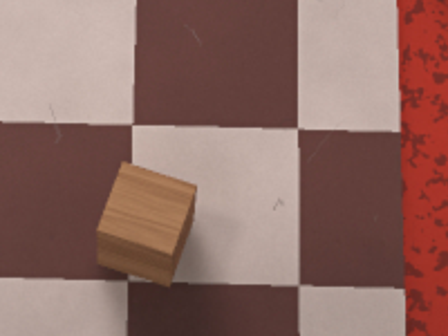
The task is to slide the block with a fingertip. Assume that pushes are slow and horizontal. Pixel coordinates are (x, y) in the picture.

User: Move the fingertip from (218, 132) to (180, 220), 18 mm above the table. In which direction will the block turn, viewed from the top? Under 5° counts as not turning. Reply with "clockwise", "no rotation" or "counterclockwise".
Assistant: clockwise
